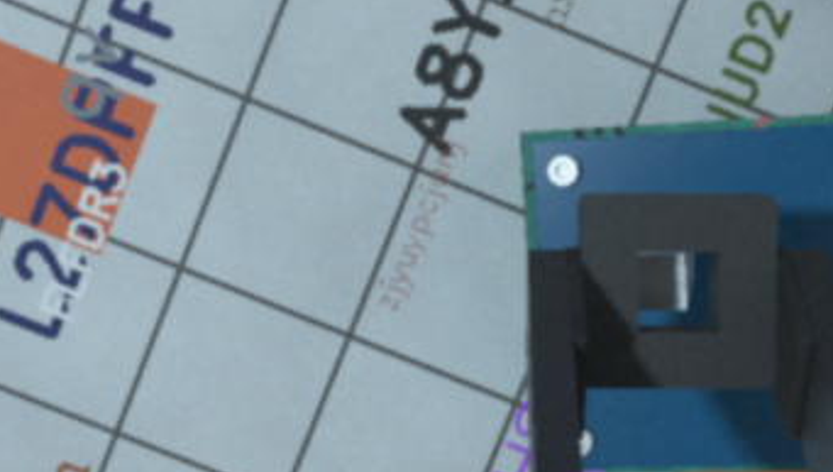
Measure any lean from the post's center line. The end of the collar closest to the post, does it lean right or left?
It leans left.
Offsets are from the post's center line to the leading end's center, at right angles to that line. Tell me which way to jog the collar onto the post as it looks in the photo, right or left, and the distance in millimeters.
Left, 2.2 millimeters
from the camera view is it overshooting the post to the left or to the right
to the right
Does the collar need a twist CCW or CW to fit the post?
It needs a 3° twist CCW.
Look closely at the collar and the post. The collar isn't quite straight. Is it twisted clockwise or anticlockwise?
clockwise
